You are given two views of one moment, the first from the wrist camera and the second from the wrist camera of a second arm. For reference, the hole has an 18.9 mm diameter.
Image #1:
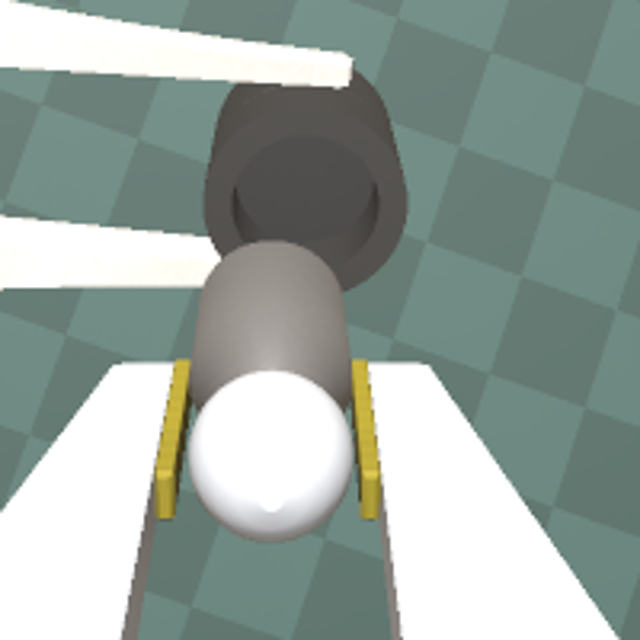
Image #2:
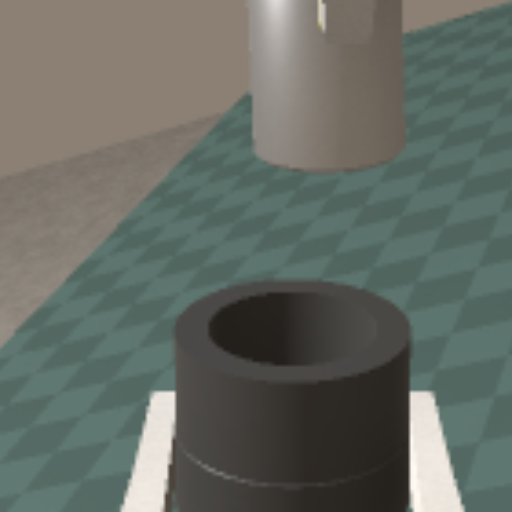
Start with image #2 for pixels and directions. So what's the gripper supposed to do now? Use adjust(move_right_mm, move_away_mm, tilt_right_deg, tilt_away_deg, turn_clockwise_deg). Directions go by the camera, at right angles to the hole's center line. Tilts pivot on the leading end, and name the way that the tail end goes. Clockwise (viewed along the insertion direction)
adjust(-4.0, 3.8, 2, -1, 0)
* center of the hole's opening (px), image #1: (305, 205)
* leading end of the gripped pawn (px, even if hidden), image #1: (271, 307)
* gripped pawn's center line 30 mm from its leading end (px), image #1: (271, 443)
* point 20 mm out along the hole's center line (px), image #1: (307, 269)
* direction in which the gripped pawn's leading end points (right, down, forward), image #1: [-0.02, -0.24, 0.97]
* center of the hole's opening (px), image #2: (292, 326)
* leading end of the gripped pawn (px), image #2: (329, 150)
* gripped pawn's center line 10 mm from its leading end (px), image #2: (326, 58)
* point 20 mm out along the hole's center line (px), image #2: (292, 153)
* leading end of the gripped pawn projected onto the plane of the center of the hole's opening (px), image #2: (329, 342)
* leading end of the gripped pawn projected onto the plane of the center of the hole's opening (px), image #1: (273, 233)
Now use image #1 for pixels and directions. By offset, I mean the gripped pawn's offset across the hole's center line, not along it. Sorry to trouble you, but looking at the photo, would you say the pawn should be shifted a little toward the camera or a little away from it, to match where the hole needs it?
toward
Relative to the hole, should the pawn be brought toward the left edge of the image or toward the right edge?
It should be brought toward the right edge.
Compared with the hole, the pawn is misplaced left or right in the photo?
Left
